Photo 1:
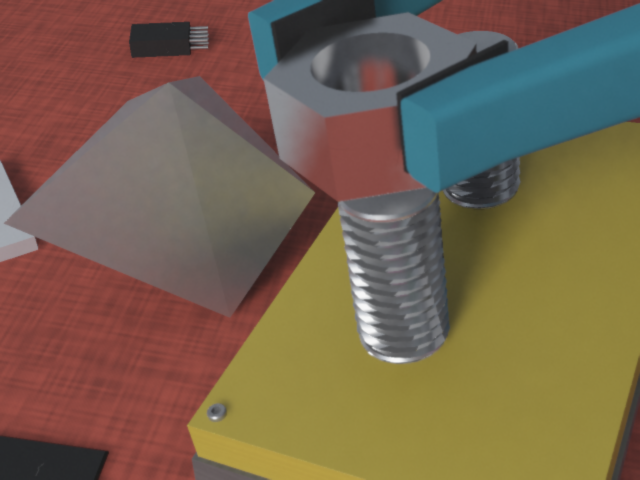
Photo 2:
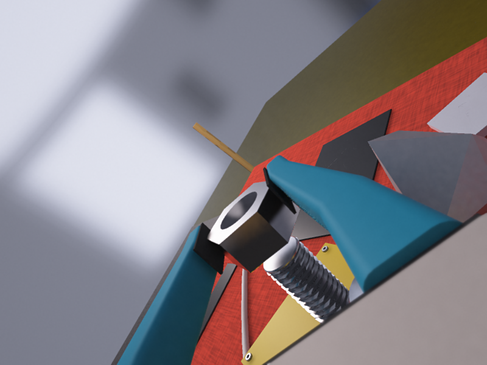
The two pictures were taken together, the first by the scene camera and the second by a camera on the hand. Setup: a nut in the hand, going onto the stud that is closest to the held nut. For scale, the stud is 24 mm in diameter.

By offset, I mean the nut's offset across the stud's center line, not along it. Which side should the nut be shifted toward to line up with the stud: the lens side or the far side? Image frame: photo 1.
the lens side
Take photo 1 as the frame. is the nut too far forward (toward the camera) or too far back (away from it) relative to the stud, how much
too far back, 0.8 mm
